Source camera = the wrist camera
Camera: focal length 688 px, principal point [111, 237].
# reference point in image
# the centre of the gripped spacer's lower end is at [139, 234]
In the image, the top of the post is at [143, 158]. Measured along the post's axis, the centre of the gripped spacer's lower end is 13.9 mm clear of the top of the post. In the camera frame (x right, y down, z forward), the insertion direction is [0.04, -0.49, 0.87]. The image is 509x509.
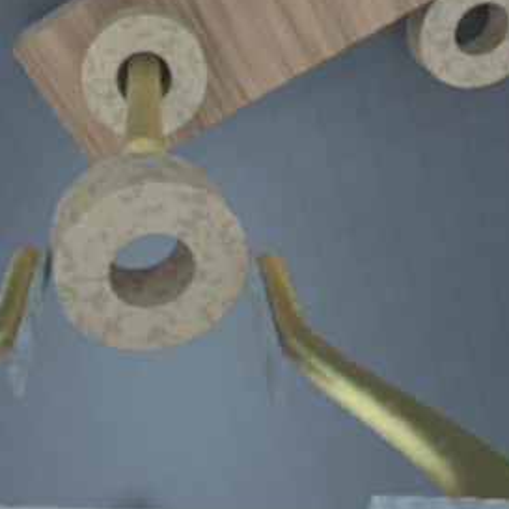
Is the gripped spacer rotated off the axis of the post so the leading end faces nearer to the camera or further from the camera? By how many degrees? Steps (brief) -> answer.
Leading end at [139, 234]
10 mm back along its center line: [149, 264]
If it were straight, that would be at [139, 264]
The difference has a component of 0.3 px further from the camera
At about 5.19 px/mm, that's 0.3 / 5.19 = 0.1 mm
Its tail end leans asin(0.1 / 10) = 1° that way, so its leading end points nearer to the camera
Answer: 1° nearer

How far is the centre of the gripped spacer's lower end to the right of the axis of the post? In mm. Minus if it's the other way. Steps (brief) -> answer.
Leading end at [139, 234], post at [143, 158]
Gap along the axis ≈ 13.9 mm
Pushed straight on, it lands at [140, 199]
Its miss has a component of 3.3 px to the left
Scale that way ≈ 5.23 px/mm
Offset = 3.3 / 5.23 = 0.6 mm
Answer: -0.6

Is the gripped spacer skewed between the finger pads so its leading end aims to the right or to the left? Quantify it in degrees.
10° left

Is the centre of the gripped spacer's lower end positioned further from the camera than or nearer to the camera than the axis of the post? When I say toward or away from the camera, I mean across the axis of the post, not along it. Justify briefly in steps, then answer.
Leading end at [139, 234], post at [143, 158]
Gap along the axis ≈ 13.9 mm
Pushed straight on, it lands at [140, 199]
Its miss has a component of 41.6 px further from the camera
Scale that way ≈ 4.77 px/mm
Offset = 41.6 / 4.77 = 8.7 mm
Answer: further

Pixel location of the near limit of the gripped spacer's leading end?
[140, 151]

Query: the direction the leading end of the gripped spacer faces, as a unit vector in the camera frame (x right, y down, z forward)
[-0.13, -0.49, 0.86]
